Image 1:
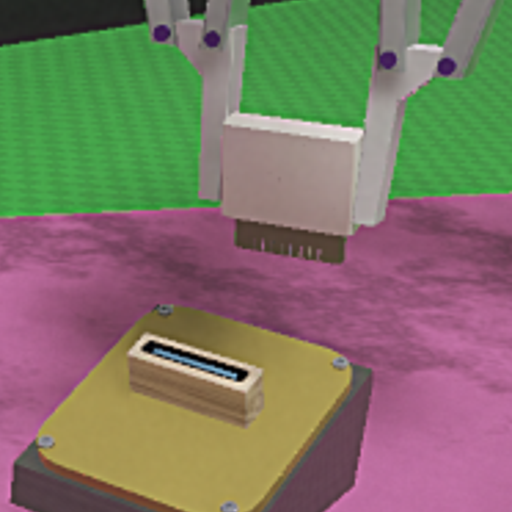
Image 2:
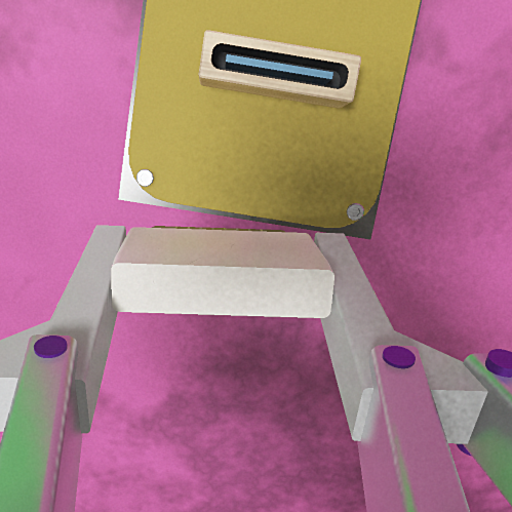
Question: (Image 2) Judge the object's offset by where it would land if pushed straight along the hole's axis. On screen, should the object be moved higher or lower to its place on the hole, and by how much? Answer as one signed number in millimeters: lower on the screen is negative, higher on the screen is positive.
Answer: +39 mm
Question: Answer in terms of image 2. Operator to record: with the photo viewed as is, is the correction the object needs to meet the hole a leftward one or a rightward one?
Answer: Rightward
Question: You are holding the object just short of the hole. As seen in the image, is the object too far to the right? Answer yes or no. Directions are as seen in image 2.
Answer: No
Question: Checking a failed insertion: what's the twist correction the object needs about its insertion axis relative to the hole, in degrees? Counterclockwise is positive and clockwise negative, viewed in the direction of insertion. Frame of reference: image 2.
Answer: -7°
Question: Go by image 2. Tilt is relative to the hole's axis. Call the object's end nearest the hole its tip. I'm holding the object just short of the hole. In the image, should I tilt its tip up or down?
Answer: Down
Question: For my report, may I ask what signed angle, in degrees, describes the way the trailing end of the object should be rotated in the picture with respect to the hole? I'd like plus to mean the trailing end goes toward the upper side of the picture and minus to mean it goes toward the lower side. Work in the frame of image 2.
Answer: +8°
